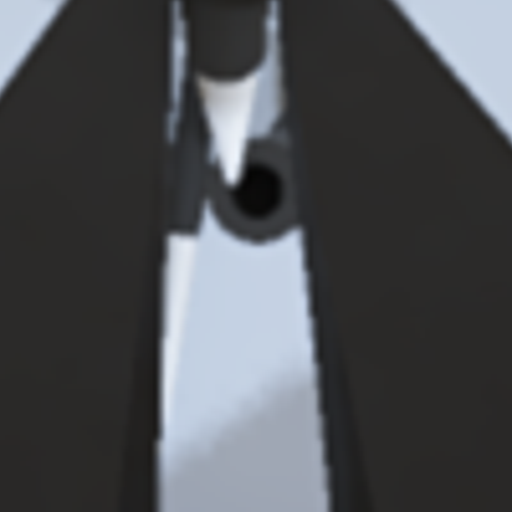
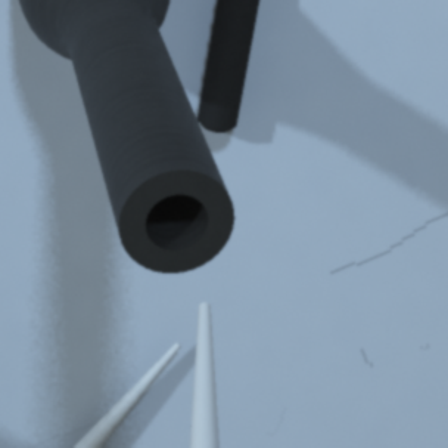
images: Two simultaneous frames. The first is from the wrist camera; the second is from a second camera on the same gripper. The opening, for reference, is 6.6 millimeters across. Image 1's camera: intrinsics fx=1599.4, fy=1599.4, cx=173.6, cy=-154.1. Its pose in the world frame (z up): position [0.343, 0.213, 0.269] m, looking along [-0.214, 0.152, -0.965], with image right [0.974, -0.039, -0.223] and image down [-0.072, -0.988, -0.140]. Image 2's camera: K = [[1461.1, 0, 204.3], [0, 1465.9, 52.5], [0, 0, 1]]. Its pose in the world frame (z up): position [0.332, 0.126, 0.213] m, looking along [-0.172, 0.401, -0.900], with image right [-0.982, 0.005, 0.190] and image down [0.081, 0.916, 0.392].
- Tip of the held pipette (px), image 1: [231, 177]
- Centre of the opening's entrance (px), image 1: [256, 190]
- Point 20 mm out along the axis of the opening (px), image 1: [223, 204]
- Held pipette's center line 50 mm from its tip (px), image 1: [226, 45]
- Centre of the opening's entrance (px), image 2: [177, 222]
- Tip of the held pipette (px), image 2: [204, 306]
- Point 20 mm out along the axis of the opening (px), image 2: [215, 333]
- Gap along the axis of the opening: 12.2 mm
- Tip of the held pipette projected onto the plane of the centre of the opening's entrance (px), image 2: [182, 241]
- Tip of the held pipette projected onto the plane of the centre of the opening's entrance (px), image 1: [251, 170]
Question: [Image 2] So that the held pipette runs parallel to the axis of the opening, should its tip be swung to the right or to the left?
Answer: Left
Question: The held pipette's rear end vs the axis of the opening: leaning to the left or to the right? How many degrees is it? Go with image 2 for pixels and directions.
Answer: Left, 14°
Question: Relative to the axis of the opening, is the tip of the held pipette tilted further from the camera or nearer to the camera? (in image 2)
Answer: Nearer
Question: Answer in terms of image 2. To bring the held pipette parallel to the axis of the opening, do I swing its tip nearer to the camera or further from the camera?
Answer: Further
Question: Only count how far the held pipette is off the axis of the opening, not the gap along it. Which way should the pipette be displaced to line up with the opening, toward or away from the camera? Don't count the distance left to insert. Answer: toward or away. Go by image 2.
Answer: toward
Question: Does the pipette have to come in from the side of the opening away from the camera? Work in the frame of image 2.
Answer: Yes
